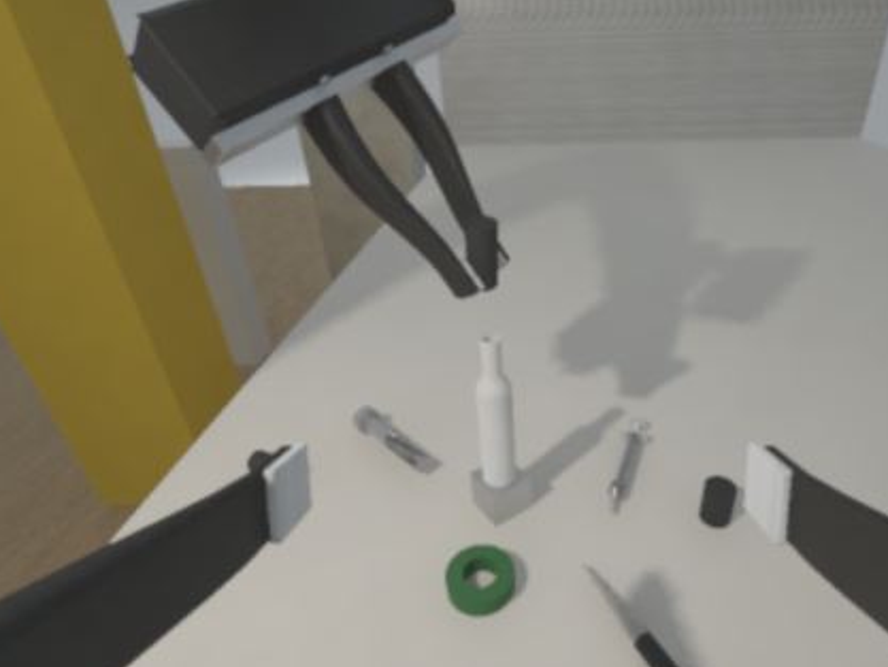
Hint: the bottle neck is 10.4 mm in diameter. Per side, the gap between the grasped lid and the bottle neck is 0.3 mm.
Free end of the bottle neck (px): (490, 338)
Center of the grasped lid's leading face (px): (482, 283)
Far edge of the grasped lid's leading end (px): (482, 275)
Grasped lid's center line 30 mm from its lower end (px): (481, 225)
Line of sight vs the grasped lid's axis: 58.5°
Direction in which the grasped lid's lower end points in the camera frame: [-0.04, 0.78, 0.63]
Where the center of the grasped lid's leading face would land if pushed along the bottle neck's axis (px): (486, 337)
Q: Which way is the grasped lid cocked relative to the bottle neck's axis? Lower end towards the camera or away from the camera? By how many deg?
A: Away, 8.7°
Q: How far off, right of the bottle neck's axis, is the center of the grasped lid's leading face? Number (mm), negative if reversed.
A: -2
